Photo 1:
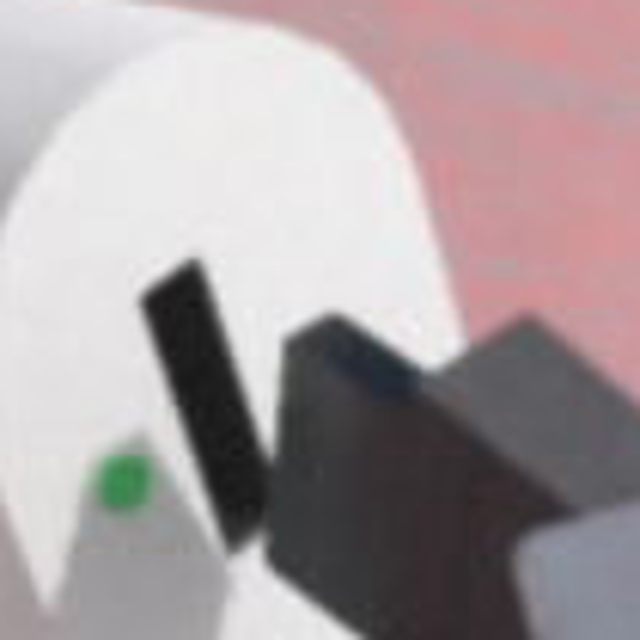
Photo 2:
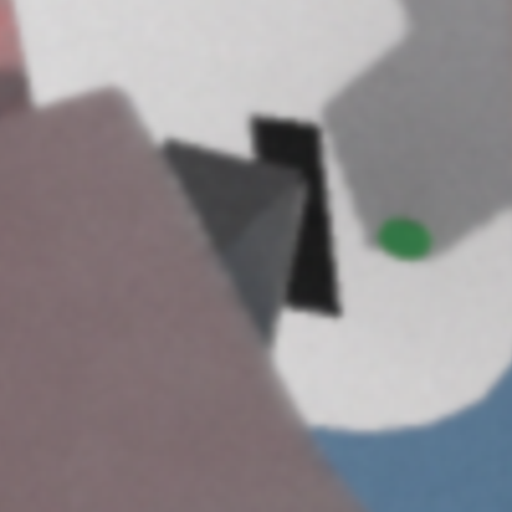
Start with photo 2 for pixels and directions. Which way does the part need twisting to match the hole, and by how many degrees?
Counterclockwise, 8°
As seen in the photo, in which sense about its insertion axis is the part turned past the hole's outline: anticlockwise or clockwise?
clockwise
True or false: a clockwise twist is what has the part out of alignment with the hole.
True
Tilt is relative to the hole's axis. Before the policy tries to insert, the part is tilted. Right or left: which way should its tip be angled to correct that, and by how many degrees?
Left, 8 degrees
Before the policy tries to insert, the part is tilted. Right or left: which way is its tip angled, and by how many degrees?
Right, 8 degrees
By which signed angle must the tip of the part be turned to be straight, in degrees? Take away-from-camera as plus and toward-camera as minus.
-19°
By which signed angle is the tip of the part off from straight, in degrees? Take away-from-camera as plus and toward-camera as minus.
+19°
